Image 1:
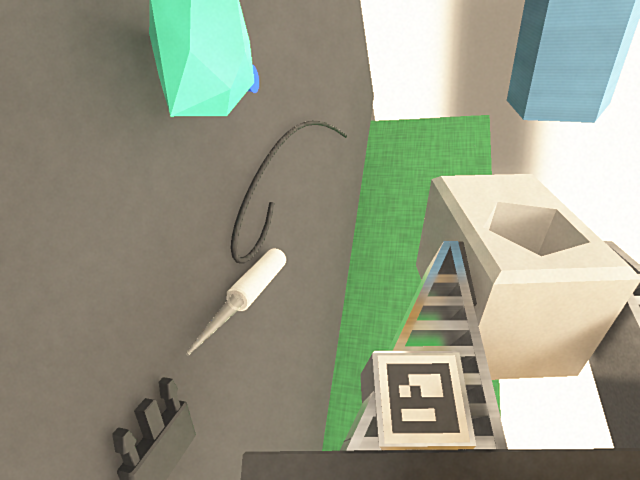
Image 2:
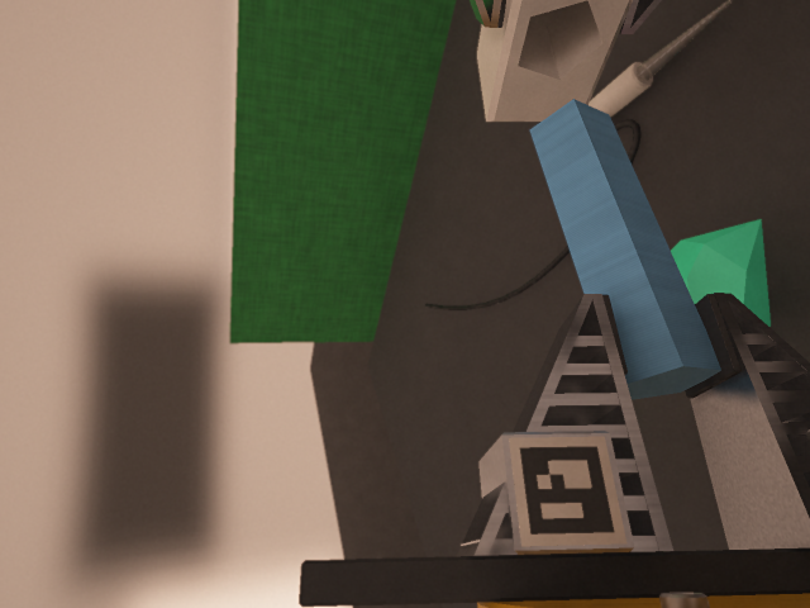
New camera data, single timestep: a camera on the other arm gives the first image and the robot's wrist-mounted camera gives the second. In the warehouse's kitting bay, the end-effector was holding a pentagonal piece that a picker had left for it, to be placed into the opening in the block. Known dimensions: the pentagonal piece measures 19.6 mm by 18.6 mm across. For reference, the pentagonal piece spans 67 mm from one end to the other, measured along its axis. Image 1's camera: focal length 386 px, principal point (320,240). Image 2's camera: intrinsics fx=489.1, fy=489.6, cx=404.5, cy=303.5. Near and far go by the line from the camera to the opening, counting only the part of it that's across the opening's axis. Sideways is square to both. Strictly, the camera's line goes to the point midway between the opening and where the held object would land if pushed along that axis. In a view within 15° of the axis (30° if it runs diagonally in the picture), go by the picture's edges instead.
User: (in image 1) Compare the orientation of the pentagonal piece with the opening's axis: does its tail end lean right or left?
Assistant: left

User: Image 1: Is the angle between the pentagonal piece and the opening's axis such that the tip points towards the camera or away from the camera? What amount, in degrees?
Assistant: away, 3°

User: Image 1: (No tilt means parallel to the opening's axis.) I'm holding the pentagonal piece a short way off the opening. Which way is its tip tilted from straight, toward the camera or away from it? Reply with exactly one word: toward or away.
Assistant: away

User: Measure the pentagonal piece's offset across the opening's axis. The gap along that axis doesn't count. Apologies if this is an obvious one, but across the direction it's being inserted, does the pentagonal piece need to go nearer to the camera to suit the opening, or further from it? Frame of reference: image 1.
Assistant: nearer

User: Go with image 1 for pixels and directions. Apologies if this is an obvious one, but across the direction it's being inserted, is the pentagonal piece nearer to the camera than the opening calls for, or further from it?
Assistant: further

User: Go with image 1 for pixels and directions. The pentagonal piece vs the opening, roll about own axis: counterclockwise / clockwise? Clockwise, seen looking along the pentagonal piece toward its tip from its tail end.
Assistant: counterclockwise

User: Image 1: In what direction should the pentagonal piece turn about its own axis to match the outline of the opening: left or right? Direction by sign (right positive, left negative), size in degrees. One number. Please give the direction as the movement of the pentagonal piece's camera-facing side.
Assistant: -28
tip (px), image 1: (556,107)
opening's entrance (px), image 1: (532,225)
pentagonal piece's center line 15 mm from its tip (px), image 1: (578,26)
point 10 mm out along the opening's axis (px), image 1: (547,188)
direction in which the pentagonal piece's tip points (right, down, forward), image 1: [0.10, 0.79, 0.60]
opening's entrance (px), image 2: (559,42)
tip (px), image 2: (567,132)
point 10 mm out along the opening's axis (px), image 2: (566,67)
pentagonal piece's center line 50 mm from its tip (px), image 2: (633,305)
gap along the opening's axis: 25.4 mm
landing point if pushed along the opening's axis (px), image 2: (551,66)
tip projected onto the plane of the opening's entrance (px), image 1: (520,210)

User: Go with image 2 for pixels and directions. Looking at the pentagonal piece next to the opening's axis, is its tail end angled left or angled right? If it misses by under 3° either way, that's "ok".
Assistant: right

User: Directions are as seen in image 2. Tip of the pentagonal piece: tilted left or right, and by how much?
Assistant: Left by 5°
